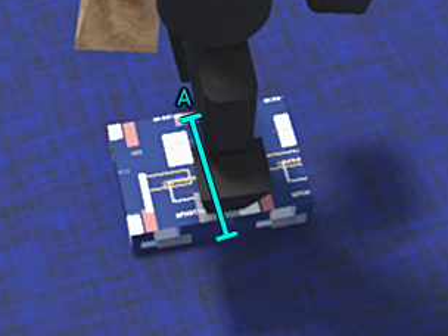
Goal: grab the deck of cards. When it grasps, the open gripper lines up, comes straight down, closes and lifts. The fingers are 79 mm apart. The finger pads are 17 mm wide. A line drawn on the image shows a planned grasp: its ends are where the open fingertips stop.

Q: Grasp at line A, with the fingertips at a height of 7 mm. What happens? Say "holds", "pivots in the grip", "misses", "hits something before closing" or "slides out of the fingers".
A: holds
